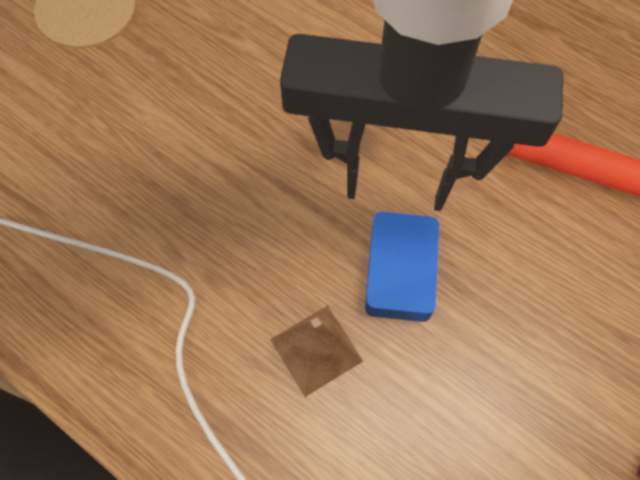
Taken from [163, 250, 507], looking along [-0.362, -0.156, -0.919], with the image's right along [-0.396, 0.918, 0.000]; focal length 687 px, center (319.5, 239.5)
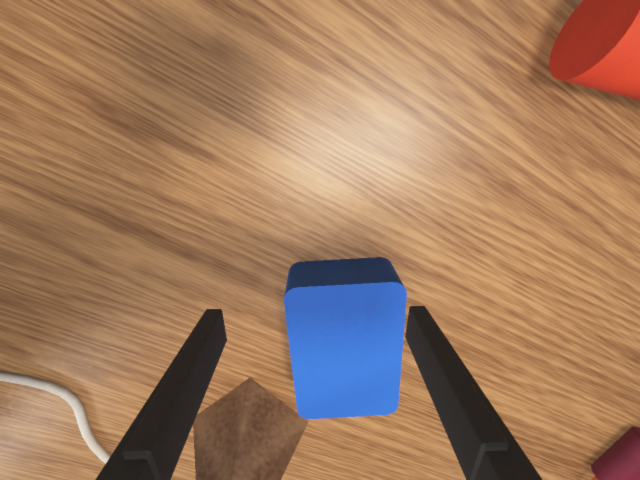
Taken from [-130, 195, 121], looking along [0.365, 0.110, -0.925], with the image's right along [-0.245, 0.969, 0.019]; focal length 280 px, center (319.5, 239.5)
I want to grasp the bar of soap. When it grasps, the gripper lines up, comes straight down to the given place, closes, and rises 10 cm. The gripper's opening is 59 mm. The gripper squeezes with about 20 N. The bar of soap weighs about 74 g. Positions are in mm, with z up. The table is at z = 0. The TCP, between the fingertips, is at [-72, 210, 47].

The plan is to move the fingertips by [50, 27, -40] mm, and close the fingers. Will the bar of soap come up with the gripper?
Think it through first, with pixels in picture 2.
Open fingertips: [286, 359] and [397, 357]
Their height above the table: 7 mm
Way in: clear.
The fingers overlap it by 16 mm from their tips.
Width at the pads: 50 mm
Once gripped, the pads press on it head-on.
Weight: about 74 g
Center of mass: [344, 340], 16 mm horizontally from the middle of where it's gripped
The pads can hold that.
Answer: Yes.
